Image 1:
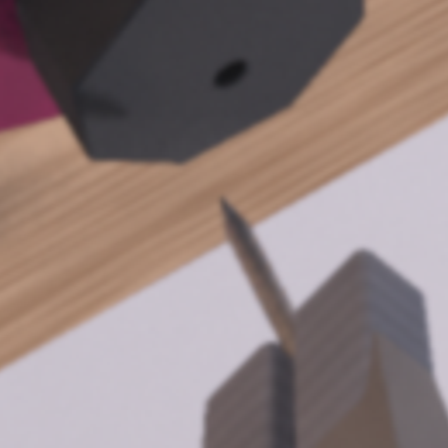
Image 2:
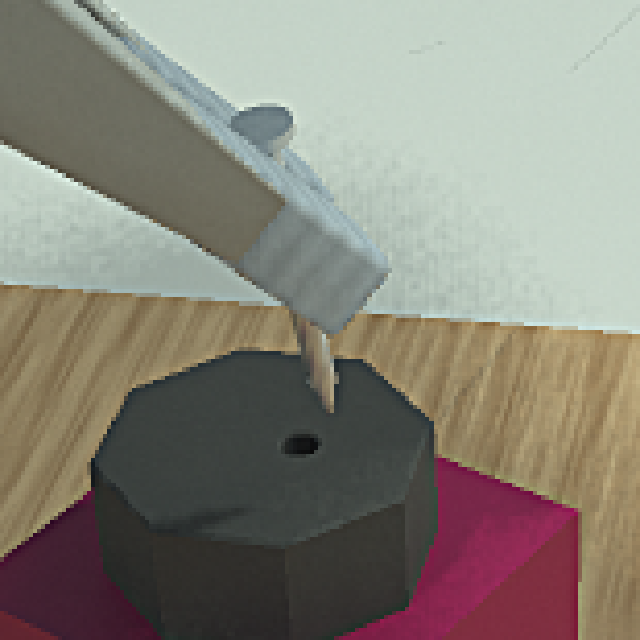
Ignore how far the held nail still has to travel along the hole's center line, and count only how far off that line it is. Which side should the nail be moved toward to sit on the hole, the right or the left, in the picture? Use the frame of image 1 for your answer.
right

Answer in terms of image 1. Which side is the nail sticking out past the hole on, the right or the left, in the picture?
left

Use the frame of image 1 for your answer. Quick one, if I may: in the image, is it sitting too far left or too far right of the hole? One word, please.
left

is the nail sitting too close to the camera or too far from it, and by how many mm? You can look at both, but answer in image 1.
too far from the camera, 3.2 mm

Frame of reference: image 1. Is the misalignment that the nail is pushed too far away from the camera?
Yes

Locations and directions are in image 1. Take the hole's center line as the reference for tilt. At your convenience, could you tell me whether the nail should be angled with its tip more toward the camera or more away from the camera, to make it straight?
Toward

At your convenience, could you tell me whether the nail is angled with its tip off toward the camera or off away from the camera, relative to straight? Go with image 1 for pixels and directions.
Away

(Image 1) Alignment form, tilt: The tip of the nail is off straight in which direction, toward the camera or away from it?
The tip is off straight by 8° away from the camera.

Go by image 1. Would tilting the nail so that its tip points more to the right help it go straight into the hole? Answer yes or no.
no
